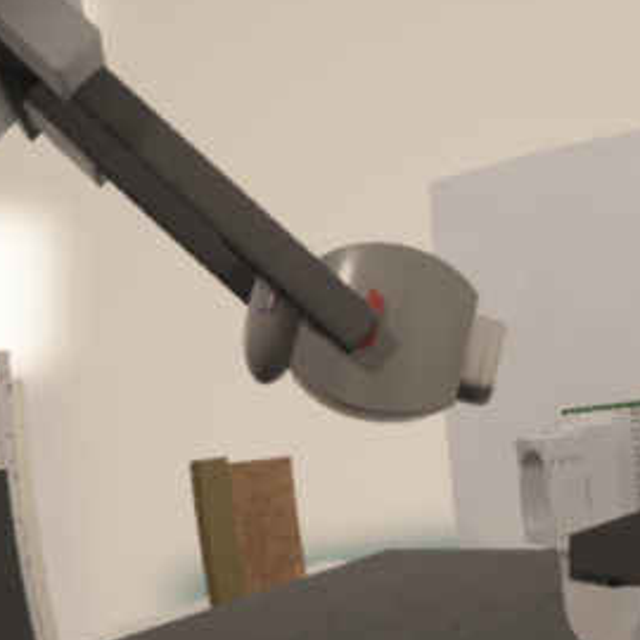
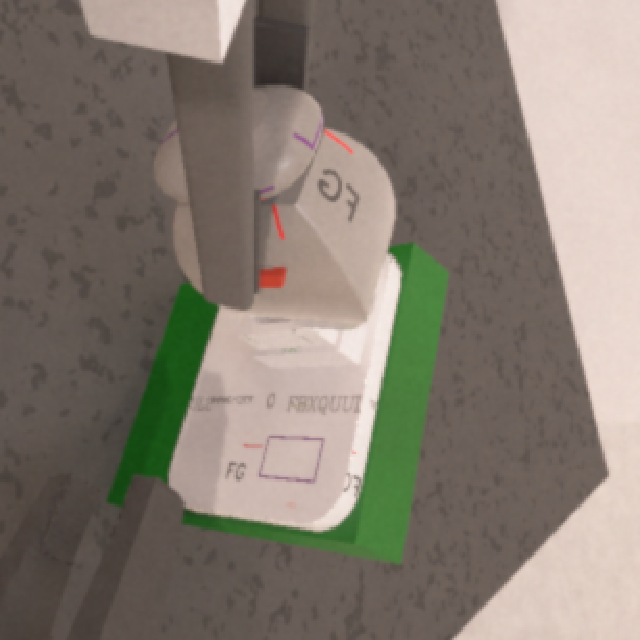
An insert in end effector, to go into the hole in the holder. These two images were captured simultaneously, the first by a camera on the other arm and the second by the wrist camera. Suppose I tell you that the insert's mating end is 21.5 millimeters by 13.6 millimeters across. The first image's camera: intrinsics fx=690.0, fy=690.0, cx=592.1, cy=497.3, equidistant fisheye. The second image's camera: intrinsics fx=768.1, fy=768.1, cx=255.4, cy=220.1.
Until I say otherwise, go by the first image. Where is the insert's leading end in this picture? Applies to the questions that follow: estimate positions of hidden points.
(493, 364)
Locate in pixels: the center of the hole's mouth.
(535, 492)
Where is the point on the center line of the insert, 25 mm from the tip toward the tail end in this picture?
(394, 340)
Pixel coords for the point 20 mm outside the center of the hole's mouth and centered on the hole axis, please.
(465, 502)
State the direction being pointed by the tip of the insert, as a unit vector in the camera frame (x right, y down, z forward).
[0.91, 0.18, 0.37]
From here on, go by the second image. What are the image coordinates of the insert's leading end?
(332, 305)
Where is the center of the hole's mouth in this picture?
(281, 298)
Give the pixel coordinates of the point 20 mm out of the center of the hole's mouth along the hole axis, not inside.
(231, 265)
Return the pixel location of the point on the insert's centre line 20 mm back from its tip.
(301, 253)
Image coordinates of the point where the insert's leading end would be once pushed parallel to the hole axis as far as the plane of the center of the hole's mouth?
(367, 330)
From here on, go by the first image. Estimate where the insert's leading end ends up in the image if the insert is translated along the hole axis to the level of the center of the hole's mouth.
(544, 361)
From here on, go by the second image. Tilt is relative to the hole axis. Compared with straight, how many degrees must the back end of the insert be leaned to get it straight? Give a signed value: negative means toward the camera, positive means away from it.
+11.7°
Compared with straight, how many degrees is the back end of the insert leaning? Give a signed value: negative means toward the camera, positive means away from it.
-11.7°
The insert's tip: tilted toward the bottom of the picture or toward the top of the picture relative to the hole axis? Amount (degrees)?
down, 15.6°
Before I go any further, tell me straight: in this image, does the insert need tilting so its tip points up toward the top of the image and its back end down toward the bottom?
Yes
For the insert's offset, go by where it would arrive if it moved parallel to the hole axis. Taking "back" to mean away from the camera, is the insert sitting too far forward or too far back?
too far forward
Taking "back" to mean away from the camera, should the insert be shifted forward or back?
back
